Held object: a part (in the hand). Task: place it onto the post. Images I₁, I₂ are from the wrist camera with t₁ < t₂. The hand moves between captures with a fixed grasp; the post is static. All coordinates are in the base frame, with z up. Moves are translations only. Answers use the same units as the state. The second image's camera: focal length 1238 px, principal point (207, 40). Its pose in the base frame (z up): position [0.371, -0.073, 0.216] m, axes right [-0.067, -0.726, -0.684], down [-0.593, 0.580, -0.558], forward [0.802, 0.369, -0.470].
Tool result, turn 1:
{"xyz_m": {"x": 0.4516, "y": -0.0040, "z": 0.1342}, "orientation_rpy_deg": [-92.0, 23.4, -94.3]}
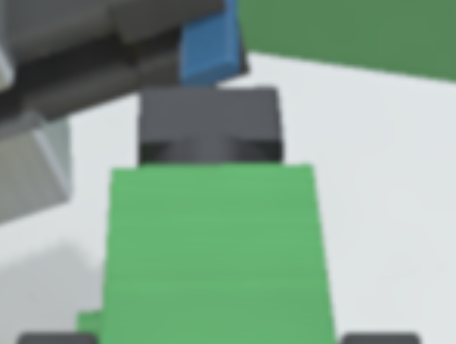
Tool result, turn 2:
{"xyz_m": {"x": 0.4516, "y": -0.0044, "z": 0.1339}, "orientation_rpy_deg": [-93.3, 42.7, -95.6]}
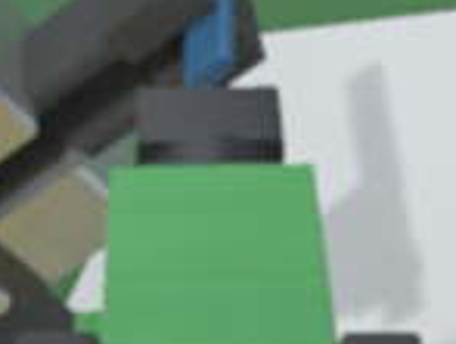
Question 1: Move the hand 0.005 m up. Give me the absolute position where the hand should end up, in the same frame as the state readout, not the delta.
{"x": 0.4516, "y": -0.0044, "z": 0.1389}
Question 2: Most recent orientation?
[-93.3, 42.7, -95.6]
